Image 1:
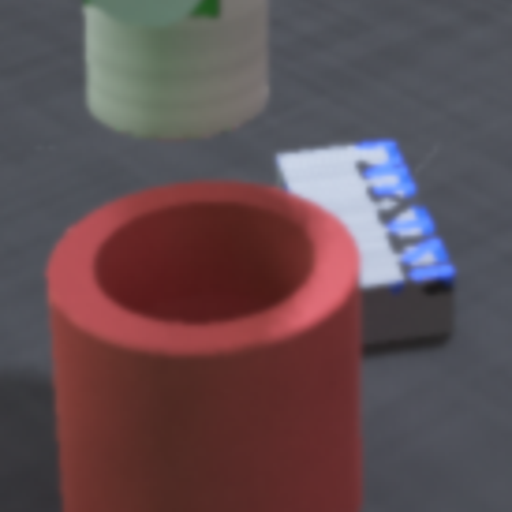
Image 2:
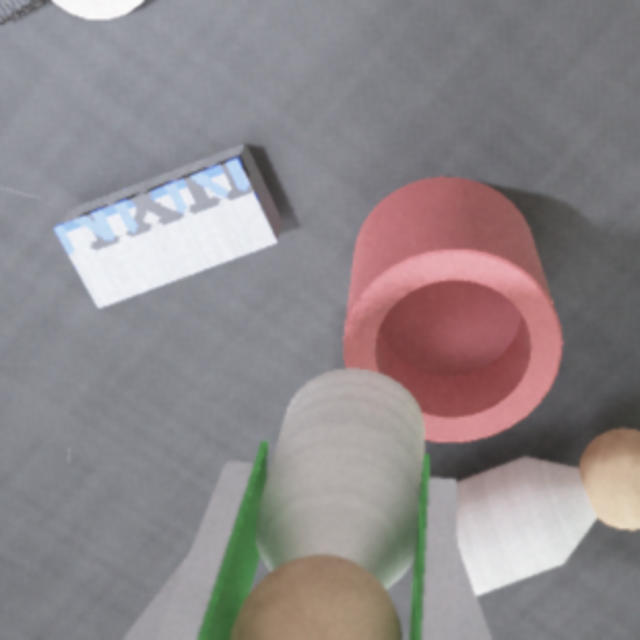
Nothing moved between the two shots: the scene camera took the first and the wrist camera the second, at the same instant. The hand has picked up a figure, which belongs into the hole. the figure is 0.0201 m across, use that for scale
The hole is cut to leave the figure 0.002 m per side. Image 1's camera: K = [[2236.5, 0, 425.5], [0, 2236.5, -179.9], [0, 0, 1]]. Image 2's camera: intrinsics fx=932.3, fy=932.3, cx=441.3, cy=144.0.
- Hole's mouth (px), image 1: (204, 260)
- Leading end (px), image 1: (178, 101)
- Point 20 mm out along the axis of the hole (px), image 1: (198, 96)
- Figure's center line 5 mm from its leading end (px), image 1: (177, 60)
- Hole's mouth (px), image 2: (453, 350)
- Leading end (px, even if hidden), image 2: (355, 428)
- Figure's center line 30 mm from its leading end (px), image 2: (327, 587)
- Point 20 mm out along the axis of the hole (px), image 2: (460, 429)
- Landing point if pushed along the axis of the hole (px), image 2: (358, 385)
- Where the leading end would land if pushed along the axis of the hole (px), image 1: (182, 186)

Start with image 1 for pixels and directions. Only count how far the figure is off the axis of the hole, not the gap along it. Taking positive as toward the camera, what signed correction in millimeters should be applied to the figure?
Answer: +15.5 mm

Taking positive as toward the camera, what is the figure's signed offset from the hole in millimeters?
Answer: -15.5 mm

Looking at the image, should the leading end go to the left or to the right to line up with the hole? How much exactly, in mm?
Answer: Right, 2.2 mm
